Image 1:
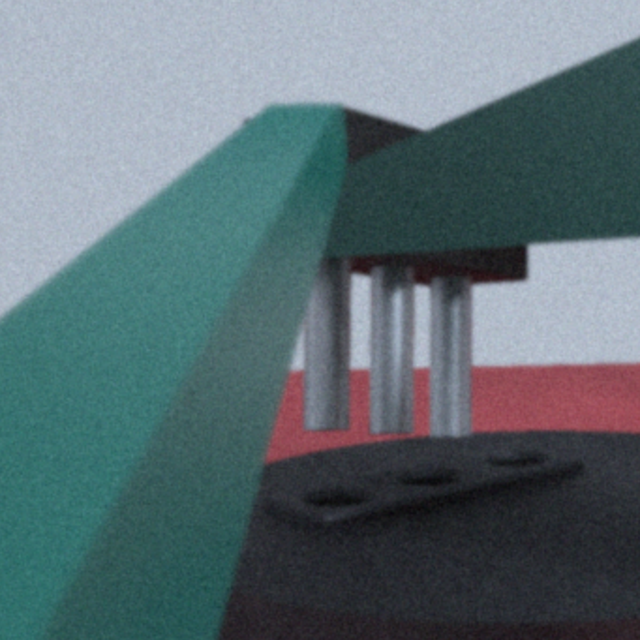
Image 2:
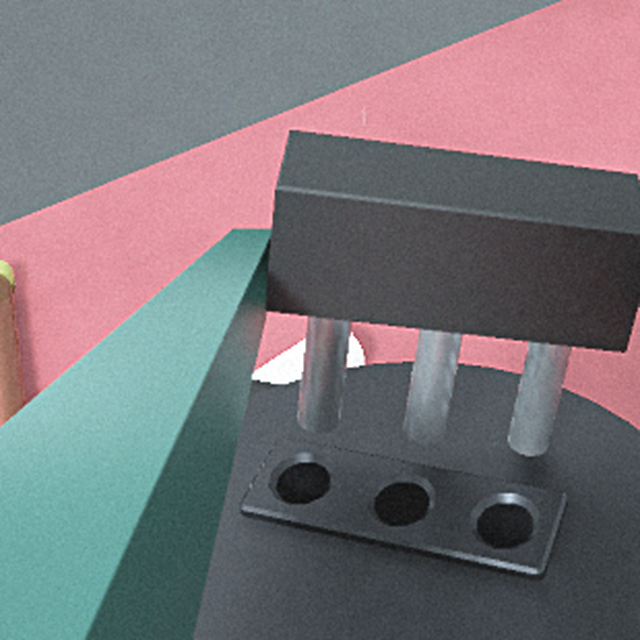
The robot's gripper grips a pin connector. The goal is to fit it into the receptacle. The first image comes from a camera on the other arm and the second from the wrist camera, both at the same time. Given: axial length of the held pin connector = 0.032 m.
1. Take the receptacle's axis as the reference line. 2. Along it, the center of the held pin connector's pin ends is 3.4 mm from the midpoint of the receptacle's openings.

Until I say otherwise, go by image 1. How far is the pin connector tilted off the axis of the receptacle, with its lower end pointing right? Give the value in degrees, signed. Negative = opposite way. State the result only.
-1
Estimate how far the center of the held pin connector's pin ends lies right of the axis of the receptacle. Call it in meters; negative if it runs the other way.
-0.004
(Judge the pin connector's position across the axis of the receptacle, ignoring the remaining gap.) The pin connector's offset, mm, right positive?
-4 mm
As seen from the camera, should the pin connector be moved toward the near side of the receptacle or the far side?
near
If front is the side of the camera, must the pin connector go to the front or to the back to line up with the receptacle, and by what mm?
To the front, 6 mm.
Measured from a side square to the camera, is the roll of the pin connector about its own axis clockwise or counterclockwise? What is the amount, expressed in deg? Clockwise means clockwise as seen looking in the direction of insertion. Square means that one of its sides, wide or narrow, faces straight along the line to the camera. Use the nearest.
34° clockwise
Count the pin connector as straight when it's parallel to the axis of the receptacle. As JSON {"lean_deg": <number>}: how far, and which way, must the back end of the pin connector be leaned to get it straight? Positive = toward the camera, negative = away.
{"lean_deg": 15}
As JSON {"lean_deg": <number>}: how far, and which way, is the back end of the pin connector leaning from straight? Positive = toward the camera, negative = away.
{"lean_deg": -15}
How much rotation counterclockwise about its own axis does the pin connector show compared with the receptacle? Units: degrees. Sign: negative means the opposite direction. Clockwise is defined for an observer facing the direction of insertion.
19
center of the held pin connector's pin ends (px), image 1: [391, 433]
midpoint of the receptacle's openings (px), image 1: [429, 477]
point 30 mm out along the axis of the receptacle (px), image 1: [428, 196]
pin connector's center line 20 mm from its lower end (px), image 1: [393, 251]
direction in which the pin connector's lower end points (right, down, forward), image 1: [0.02, 0.98, -0.19]
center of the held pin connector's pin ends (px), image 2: [424, 431]
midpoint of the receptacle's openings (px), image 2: [401, 498]
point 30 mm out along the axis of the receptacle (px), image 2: [368, 293]
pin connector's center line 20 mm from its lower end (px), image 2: [449, 283]
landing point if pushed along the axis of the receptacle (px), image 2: [426, 451]
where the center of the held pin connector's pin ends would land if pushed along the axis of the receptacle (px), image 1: [391, 464]
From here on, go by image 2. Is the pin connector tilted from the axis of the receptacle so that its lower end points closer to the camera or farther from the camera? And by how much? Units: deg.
6° closer
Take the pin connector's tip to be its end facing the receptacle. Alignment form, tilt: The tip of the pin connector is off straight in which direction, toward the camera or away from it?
The tip is off straight by 6° toward the camera.
